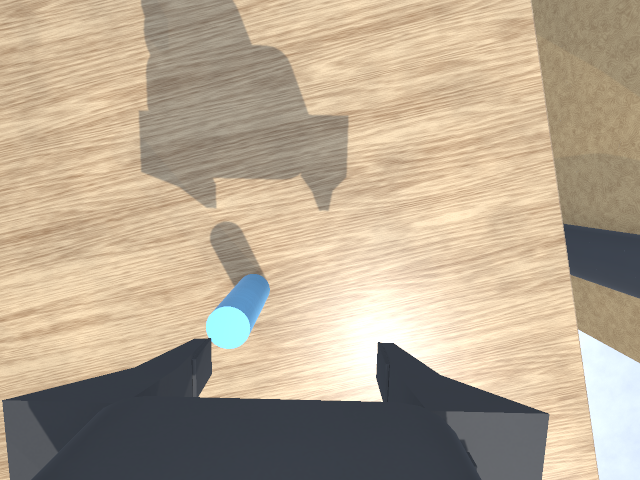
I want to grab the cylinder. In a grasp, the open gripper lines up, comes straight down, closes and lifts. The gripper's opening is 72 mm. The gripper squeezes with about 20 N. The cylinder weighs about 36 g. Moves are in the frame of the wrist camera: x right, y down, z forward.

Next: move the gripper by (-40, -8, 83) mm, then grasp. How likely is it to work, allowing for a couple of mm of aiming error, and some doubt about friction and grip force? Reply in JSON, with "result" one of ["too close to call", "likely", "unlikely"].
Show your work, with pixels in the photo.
Open fingertips: (188, 304) and (297, 307)
Their height above the table: 46 mm
Way in: clear.
The fingers overlap it by 35 mm from their tips.
Width at the pads: 24 mm
Once gripped, the pads press on it head-on.
Weight: about 36 g
Center of mass: (243, 305), 2 mm horizontally from the middle of where it's gripped
The pads can hold that.
Answer: {"result": "likely"}

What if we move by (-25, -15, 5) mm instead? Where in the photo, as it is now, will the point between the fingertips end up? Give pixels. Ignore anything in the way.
(239, 321)

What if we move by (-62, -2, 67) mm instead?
(200, 319)

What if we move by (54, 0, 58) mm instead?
(392, 327)

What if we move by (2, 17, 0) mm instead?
(300, 396)
